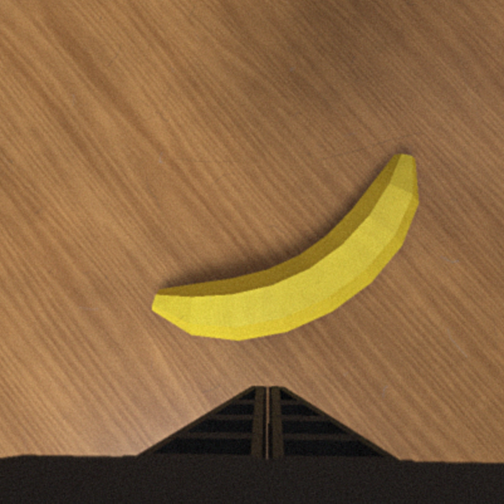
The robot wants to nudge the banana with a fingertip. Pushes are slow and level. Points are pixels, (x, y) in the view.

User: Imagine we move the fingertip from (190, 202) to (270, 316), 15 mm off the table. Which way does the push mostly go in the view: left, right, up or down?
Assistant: down

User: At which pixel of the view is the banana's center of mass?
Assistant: (307, 269)

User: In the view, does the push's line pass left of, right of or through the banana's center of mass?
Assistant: Left of it

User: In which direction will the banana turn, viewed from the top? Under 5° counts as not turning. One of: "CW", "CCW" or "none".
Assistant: CCW
